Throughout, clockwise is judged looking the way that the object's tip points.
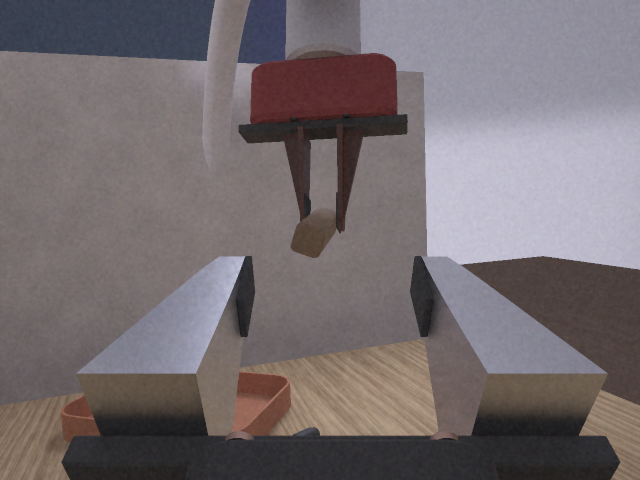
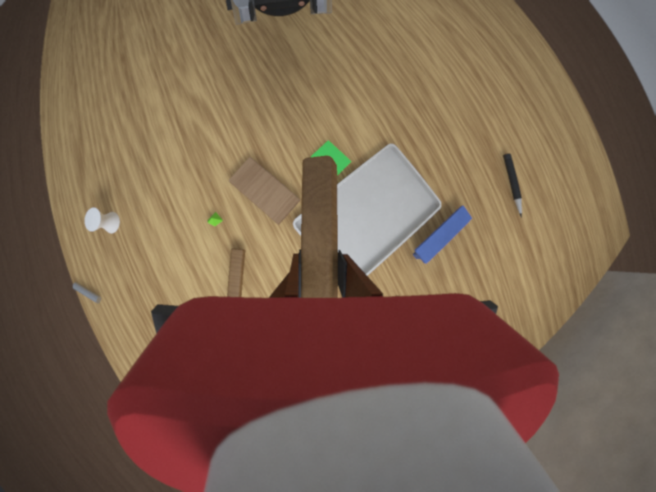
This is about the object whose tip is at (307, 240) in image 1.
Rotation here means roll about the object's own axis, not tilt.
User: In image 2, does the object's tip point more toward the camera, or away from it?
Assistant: Away
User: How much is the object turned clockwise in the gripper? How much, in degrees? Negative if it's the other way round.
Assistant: -20
